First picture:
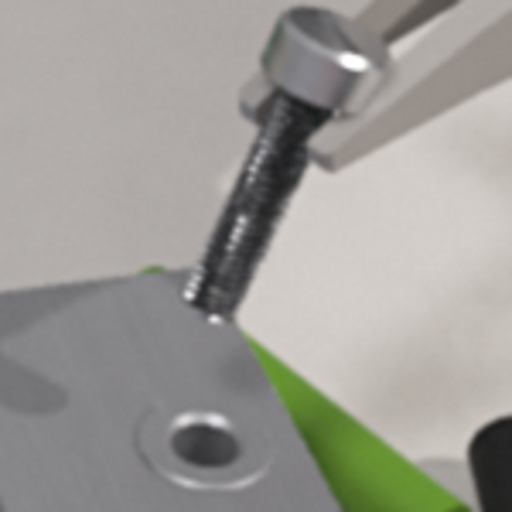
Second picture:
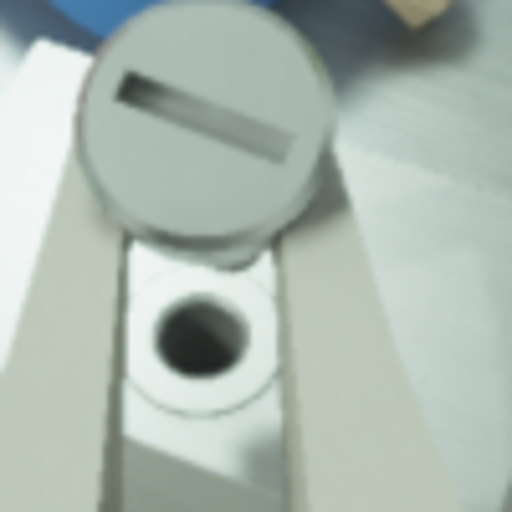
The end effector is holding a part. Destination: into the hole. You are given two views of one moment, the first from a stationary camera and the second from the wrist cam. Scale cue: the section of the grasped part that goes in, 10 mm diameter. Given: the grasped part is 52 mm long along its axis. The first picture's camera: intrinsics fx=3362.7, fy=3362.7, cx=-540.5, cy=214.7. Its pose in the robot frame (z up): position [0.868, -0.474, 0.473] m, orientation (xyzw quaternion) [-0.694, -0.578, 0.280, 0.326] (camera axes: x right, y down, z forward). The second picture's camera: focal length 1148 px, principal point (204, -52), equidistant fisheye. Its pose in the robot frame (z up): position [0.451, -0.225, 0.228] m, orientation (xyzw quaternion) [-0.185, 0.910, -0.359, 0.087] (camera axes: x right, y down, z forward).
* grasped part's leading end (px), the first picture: (207, 308)
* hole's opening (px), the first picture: (205, 440)
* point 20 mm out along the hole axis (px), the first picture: (221, 351)
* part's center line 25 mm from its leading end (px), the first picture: (268, 179)
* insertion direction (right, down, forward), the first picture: [0.01, 0.78, 0.63]
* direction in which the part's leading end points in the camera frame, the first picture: [-0.29, 0.84, 0.46]
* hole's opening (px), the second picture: (201, 336)
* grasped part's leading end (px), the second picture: (228, 233)
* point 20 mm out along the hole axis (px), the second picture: (196, 268)
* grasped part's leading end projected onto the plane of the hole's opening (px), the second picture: (229, 330)
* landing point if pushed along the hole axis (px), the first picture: (186, 429)
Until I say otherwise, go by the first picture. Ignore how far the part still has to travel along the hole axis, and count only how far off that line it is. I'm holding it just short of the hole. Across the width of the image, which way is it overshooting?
To the left.
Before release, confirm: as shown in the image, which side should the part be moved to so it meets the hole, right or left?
Right
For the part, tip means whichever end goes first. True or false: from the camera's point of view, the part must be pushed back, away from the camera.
False
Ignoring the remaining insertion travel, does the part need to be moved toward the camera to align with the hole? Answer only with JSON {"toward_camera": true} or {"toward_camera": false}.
{"toward_camera": true}
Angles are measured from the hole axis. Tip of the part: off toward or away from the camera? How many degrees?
Toward, 15°
